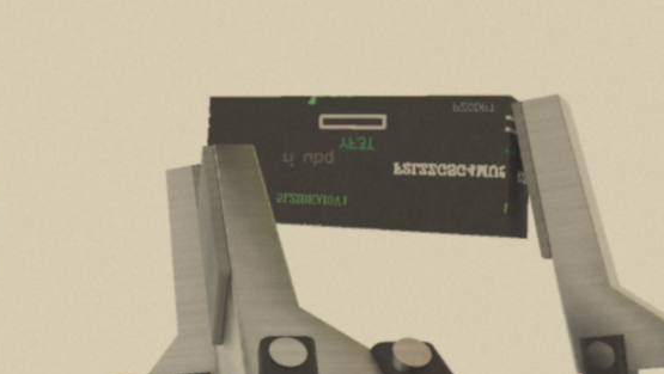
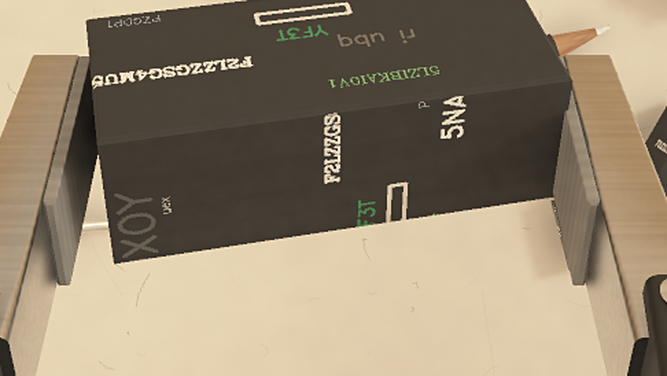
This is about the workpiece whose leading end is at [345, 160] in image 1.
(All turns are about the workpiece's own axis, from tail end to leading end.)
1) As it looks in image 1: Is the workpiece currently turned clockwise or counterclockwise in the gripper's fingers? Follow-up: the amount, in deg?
Clockwise, 12°

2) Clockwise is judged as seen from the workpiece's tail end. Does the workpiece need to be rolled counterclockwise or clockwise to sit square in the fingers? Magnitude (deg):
Clockwise, 12°

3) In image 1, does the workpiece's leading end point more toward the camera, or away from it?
Toward
